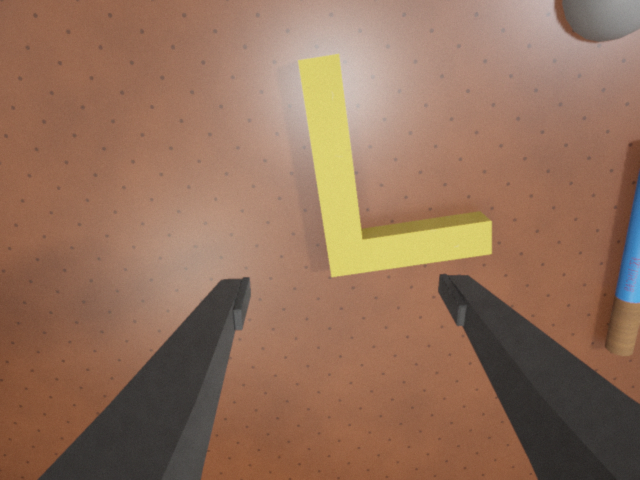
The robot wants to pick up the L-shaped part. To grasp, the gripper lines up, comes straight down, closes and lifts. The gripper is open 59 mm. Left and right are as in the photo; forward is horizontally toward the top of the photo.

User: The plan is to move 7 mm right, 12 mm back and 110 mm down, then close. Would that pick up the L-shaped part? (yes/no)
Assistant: no
